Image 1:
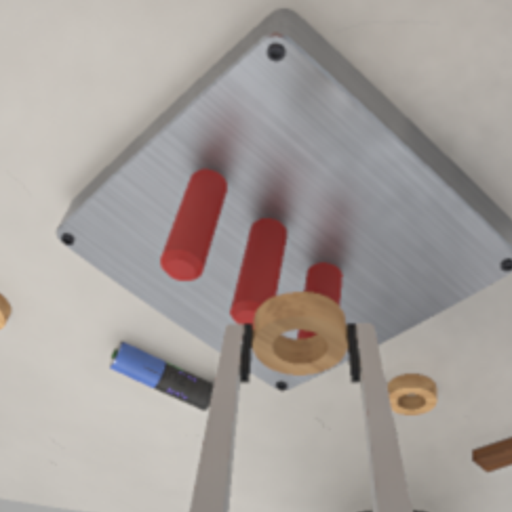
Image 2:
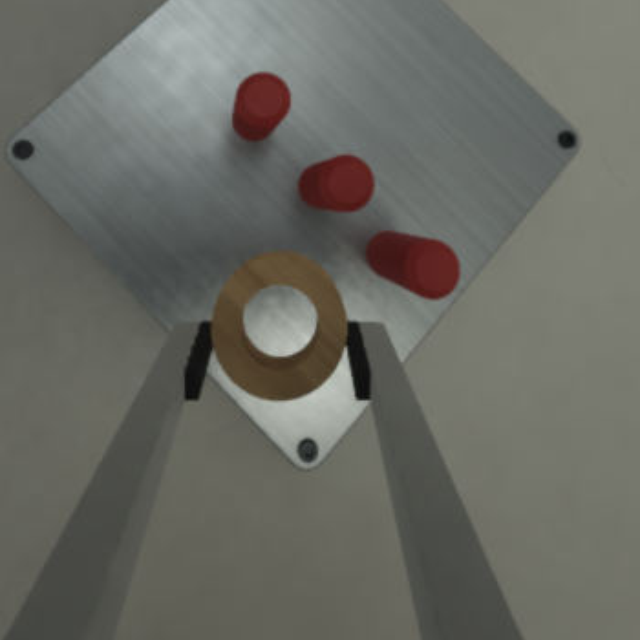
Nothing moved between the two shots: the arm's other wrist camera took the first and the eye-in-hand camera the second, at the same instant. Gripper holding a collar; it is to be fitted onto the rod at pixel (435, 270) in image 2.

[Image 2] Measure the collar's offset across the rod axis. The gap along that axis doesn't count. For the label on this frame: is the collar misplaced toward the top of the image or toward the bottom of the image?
Bottom

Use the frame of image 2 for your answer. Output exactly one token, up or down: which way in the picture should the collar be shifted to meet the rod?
up

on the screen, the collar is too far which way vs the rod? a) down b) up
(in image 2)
a

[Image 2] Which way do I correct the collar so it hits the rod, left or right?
right

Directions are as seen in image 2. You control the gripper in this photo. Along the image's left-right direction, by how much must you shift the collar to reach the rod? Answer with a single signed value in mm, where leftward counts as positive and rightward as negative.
-36.2 mm

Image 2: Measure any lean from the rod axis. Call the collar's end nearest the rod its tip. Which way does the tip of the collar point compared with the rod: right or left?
Right

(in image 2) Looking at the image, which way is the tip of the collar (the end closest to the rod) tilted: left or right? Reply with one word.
right

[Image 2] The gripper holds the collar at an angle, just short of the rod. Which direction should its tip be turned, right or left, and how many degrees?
Left, 7 degrees
